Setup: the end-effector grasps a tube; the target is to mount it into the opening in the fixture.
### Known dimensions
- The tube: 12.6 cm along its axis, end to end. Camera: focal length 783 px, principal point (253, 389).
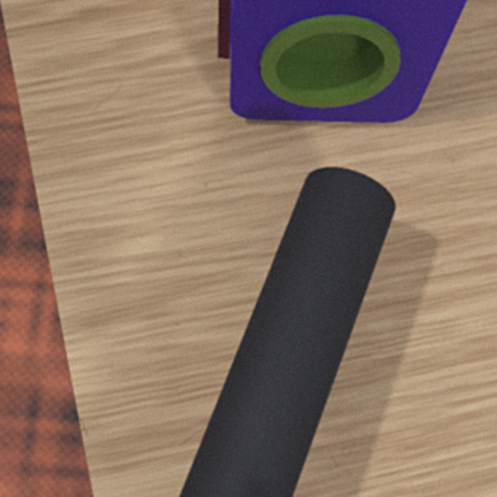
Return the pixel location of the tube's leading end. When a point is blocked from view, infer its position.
(349, 196)
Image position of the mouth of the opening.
(330, 68)
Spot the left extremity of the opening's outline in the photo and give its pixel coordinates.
(276, 72)
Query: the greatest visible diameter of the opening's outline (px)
109 px
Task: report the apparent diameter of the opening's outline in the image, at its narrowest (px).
66 px
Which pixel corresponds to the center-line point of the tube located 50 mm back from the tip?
(273, 397)
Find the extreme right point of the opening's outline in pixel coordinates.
(384, 63)
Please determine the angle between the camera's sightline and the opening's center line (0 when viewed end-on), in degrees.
55.4 degrees
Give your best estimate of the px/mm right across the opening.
4.4
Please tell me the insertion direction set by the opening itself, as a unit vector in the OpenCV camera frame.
[-0.01, -0.98, 0.22]
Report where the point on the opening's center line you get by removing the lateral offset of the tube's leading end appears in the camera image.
(333, 189)
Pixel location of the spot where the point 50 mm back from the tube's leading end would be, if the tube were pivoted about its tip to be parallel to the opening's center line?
(357, 414)
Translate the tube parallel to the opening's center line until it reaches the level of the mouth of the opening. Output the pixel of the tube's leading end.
(345, 76)
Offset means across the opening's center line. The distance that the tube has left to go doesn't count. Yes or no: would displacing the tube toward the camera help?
Yes
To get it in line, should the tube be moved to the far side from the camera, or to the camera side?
To the camera side, 3.7 mm.
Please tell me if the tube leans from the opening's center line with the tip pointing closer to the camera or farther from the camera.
farther
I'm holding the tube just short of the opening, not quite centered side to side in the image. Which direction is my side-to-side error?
Rightward.
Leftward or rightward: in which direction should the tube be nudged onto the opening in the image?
Leftward
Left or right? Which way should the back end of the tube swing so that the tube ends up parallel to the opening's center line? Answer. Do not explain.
right
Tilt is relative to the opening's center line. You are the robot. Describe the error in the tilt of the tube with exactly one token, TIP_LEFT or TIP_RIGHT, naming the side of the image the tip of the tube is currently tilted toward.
TIP_RIGHT
